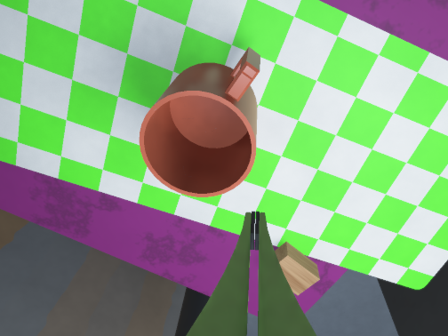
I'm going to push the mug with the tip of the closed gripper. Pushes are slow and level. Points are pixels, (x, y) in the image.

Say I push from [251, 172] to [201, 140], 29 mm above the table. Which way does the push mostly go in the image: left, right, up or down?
left

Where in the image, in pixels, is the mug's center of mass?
[210, 117]

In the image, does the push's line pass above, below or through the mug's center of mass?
Below it

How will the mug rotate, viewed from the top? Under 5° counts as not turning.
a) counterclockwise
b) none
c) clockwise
c
